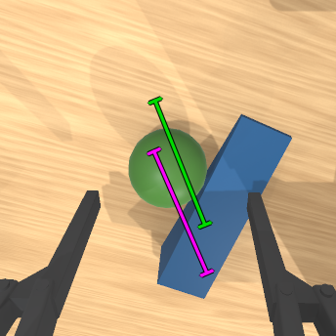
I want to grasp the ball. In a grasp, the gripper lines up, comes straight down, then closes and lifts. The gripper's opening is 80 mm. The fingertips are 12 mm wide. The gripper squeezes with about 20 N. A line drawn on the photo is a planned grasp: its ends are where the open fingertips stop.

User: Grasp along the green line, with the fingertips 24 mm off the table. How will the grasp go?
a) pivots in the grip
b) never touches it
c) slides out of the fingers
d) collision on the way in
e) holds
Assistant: e
